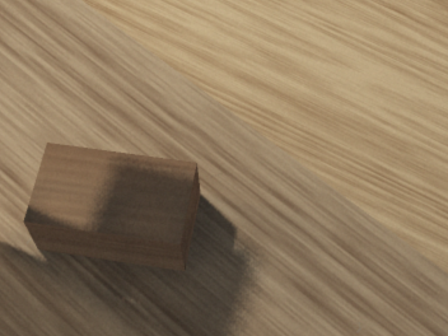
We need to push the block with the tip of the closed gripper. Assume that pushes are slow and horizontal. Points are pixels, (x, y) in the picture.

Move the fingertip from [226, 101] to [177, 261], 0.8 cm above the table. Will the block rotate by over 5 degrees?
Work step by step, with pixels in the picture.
In the picture, it goes mostly down.
The center of mass is at [116, 206].
The push's line passes right of the center of mass.
Pushing down, right of the center of mass, turns it clockwise.
Answer: Yes
